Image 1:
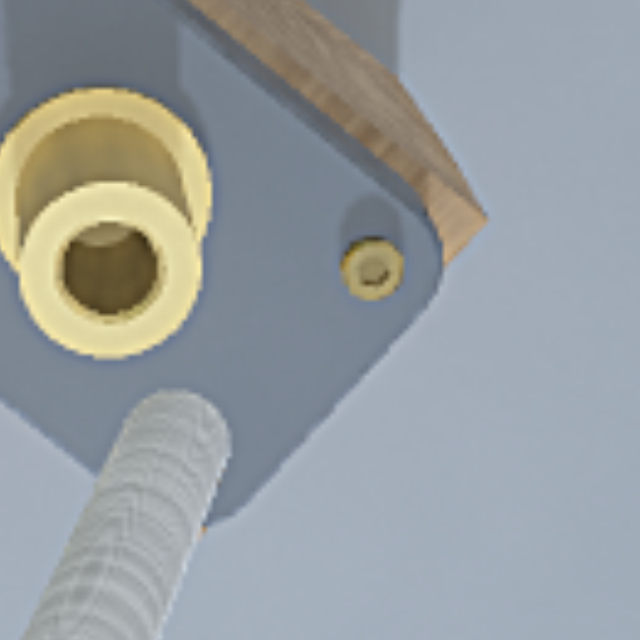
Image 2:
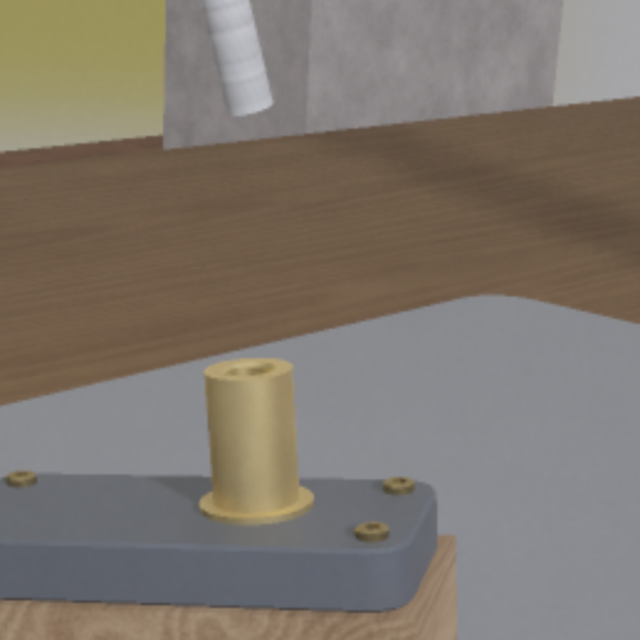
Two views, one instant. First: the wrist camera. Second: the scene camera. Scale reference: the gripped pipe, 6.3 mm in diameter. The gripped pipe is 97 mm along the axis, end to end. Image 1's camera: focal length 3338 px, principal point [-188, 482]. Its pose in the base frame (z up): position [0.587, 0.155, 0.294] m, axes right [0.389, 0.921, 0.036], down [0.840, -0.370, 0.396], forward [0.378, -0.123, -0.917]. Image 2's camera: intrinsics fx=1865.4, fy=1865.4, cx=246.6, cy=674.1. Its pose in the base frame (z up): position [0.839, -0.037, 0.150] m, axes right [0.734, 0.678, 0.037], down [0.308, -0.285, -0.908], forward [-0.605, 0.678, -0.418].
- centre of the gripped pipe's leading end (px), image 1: [175, 441]
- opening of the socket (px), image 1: [110, 270]
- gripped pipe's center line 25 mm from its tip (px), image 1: [109, 596]
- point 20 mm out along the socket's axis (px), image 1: [123, 359]
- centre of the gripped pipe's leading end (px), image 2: [249, 108]
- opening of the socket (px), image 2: [248, 368]
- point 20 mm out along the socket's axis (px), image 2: [239, 223]
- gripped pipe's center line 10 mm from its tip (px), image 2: [231, 31]
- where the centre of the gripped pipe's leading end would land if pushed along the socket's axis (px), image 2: [265, 366]
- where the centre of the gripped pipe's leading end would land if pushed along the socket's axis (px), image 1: [145, 275]
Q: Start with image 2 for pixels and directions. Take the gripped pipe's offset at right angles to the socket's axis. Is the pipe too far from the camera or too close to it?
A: Too far from the camera, by 1 mm.
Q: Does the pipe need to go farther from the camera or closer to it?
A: Closer to the camera, by 1 mm.
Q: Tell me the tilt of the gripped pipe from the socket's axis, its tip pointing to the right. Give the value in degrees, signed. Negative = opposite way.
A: +10
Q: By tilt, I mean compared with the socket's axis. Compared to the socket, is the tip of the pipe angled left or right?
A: Right.
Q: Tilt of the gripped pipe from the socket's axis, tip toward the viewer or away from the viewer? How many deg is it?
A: away, 5°
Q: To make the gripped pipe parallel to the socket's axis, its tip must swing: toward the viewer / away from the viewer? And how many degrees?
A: toward, 5°
